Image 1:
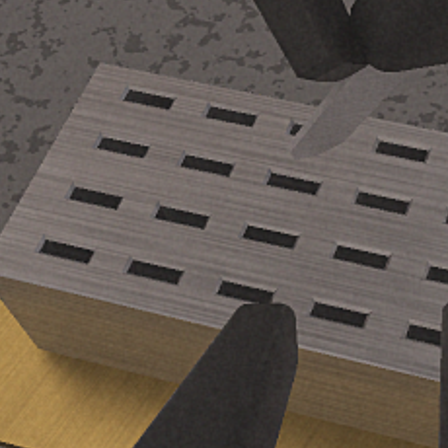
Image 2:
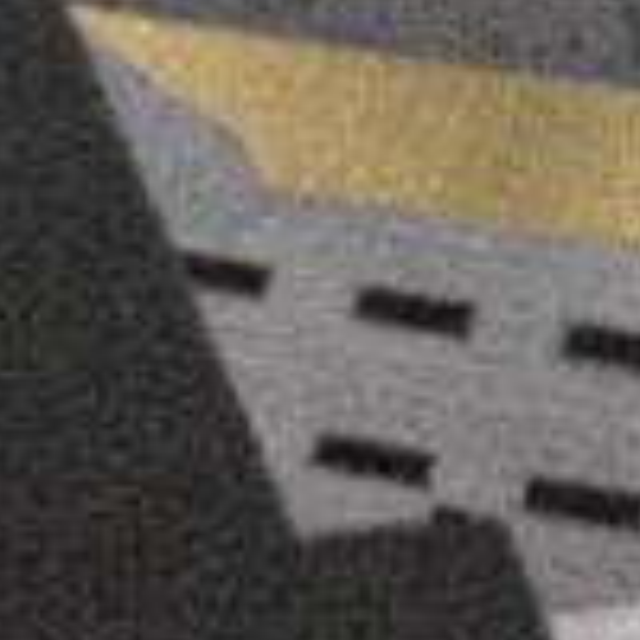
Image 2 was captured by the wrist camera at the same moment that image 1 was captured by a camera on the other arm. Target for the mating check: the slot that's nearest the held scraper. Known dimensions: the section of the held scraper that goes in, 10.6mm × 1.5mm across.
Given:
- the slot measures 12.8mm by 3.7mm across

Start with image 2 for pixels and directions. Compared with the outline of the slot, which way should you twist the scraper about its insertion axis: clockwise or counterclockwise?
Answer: Twist it clockwise.
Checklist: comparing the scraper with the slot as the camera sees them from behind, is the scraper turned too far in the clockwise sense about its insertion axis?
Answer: No
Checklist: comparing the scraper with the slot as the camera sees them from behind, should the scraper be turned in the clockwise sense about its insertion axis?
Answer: Yes
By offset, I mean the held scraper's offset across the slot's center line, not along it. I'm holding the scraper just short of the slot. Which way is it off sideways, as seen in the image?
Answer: Left.
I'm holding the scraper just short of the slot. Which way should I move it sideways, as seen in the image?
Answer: Right.
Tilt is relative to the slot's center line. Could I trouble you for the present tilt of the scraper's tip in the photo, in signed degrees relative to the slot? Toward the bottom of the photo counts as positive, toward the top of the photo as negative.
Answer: +20°
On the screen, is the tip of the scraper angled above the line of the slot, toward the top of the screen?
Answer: No
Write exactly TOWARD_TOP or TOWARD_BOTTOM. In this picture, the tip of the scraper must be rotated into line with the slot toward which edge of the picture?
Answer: TOWARD_TOP
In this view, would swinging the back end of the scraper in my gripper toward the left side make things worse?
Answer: Yes
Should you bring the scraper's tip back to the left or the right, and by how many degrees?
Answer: The left, 22°
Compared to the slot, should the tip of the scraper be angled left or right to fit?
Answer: Left.
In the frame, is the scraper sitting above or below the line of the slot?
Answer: Below
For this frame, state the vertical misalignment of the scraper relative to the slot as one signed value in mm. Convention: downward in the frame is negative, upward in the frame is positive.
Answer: -3 mm
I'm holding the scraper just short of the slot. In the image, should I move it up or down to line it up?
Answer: up
